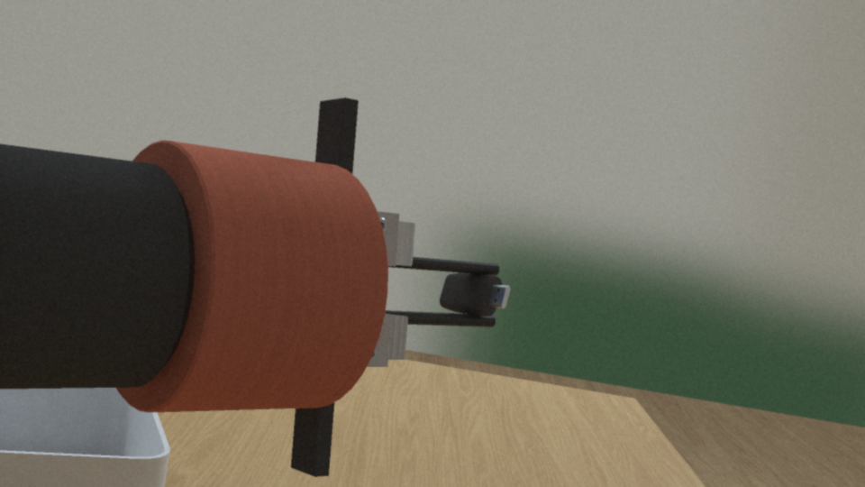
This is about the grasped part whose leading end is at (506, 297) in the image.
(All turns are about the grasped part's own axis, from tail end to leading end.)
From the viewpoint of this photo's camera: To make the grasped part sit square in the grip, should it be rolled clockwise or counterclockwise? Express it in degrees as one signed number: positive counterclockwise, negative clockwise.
16

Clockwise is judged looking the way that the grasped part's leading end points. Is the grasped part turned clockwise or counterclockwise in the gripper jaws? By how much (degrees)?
Counterclockwise, 16 degrees

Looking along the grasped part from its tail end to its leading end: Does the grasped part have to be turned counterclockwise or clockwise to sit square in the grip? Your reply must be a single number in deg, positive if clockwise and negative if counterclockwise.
16
